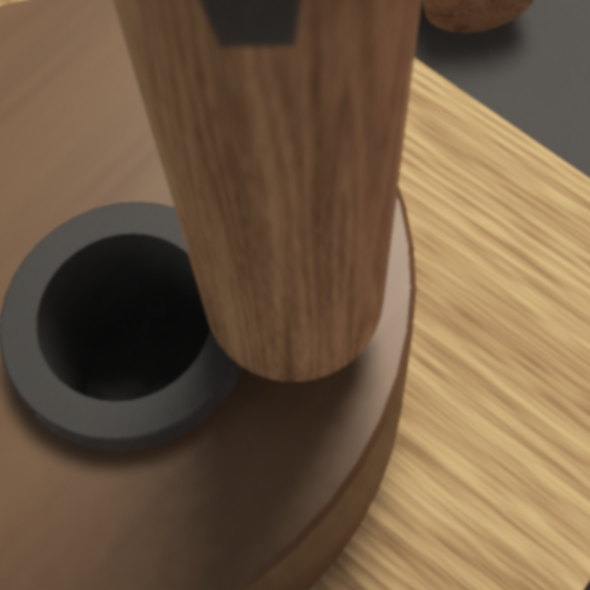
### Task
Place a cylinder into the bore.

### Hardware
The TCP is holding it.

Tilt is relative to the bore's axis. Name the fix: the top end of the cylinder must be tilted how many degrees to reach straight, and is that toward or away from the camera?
2 degrees away from the camera

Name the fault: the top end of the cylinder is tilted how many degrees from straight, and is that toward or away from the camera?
2 degrees toward the camera

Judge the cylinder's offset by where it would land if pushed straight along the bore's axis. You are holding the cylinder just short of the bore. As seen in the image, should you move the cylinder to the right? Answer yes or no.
No

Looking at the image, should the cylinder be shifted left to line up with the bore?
Yes

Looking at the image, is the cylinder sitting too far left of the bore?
No
